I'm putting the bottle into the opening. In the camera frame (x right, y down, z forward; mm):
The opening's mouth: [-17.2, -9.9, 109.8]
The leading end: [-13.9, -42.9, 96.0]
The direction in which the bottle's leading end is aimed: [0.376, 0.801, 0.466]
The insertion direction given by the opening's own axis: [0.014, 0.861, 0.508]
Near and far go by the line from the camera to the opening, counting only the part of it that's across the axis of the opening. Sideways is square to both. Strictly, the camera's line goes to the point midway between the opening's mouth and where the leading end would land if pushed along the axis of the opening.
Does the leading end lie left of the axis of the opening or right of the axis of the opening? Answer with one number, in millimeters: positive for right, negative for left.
4.4
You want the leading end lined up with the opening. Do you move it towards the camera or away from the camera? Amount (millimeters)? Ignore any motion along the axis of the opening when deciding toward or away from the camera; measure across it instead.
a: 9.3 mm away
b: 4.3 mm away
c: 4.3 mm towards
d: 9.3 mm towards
c
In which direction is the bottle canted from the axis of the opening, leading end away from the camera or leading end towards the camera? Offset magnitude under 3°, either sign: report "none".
towards
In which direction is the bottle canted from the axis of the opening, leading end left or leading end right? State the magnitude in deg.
right, 21°
